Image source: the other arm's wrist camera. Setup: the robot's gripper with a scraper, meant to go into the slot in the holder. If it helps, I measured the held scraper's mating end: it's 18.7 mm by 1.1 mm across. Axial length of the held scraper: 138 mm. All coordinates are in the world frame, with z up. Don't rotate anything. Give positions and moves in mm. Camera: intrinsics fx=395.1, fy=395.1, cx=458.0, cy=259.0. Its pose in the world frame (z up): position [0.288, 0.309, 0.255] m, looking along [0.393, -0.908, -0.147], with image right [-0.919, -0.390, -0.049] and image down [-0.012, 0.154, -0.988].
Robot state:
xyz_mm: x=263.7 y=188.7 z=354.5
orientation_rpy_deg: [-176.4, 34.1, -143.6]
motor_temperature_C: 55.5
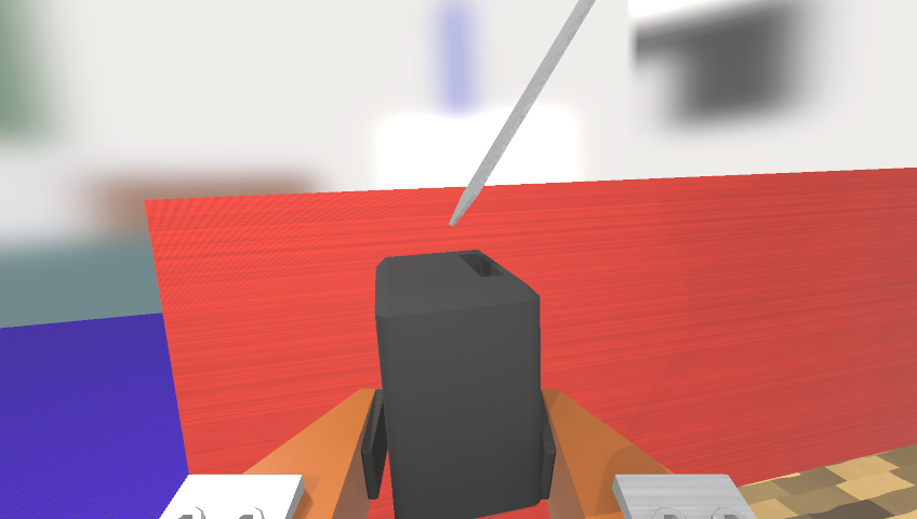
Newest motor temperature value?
55.5 C

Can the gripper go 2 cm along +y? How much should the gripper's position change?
x=0.0 y=20.0 z=0.0

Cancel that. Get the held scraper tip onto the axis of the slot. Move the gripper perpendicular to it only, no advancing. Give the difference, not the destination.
x=-8.6 y=5.6 z=-0.6
